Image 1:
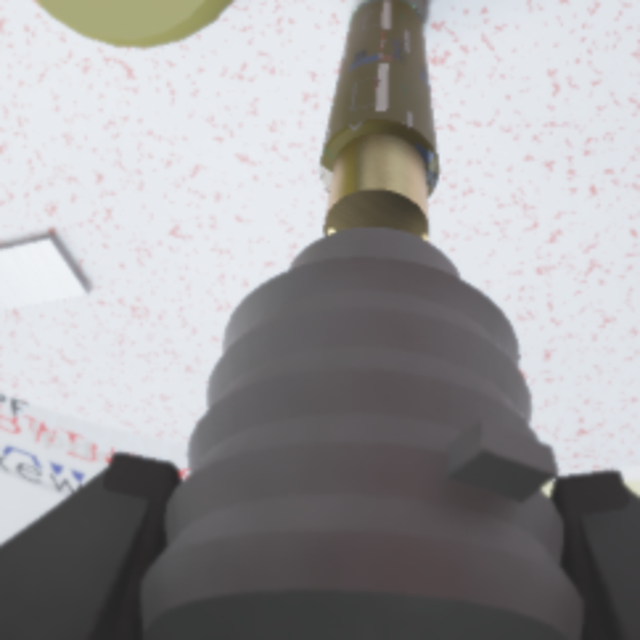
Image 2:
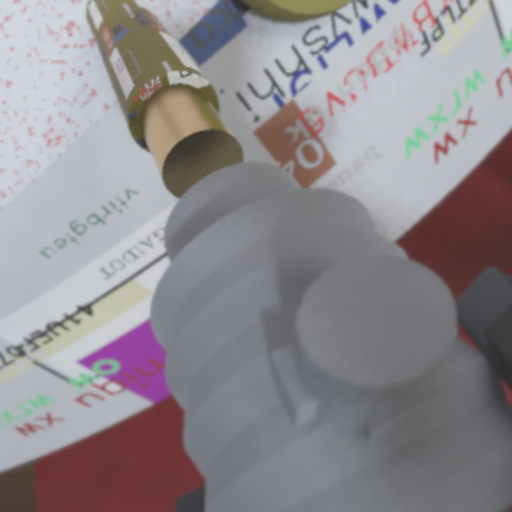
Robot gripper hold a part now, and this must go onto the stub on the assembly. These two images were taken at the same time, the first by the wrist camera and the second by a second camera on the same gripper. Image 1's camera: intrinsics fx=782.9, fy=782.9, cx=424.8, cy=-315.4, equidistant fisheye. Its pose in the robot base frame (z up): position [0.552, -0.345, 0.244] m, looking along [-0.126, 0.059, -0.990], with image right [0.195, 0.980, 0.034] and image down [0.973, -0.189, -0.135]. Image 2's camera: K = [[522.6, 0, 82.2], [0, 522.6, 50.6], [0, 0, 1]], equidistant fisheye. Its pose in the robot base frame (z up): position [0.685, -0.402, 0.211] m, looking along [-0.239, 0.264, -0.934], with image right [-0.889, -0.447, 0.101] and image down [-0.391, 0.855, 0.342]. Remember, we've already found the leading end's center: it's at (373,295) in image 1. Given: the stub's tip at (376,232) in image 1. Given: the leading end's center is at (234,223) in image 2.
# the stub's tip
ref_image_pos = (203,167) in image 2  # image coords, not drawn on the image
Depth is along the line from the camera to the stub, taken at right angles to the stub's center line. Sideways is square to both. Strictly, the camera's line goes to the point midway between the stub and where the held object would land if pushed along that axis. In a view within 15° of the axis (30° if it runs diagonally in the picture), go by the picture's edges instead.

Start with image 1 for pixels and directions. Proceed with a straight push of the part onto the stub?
Yes. It's lined up and straight, so slide it straight on.
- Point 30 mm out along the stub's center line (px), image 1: (371,336)
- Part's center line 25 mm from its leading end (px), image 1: (369,403)
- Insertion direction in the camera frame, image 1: [-0.03, 0.13, 0.99]
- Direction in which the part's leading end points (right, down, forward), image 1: [-0.03, 0.13, 0.99]
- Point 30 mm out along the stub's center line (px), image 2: (255,261)
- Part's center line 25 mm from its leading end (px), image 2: (288,323)
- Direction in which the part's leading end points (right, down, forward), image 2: [-0.10, -0.34, 0.93]
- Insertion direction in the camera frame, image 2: [-0.10, -0.34, 0.93]
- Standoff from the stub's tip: 19.5 mm
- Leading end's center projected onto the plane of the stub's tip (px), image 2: (203,167)
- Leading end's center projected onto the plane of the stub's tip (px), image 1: (376,232)
